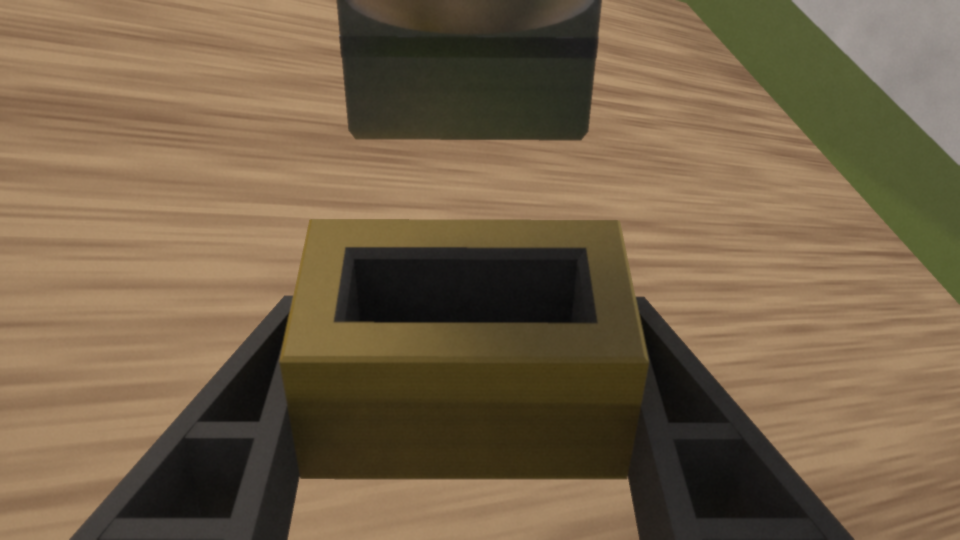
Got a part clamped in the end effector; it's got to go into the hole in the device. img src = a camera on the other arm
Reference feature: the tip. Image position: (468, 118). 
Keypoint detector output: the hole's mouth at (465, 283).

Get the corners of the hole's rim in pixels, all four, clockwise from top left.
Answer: (353, 252), (578, 253), (587, 316), (343, 316)
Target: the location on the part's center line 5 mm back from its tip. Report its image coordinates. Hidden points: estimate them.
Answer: (468, 64)
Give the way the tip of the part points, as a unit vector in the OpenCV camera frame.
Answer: [-0.01, 0.76, 0.65]
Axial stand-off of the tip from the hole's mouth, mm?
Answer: 13.8 mm
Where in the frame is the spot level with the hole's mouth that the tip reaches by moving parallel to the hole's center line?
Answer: (467, 245)
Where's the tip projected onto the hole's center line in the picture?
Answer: (466, 153)
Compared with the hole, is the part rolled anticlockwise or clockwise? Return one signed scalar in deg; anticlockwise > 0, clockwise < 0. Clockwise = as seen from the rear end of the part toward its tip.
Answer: 0
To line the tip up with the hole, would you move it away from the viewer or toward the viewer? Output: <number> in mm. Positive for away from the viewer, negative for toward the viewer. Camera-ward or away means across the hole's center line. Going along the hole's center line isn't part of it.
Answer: -5.3
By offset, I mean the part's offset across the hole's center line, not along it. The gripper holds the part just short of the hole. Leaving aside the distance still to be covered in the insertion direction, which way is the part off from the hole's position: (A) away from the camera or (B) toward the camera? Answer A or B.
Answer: A
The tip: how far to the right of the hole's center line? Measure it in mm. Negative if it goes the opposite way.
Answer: 0.1
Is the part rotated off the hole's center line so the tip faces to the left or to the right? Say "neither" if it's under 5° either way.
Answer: neither
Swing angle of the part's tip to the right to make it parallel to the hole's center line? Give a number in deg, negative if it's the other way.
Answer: 0
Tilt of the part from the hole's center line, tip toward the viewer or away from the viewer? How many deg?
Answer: 0°
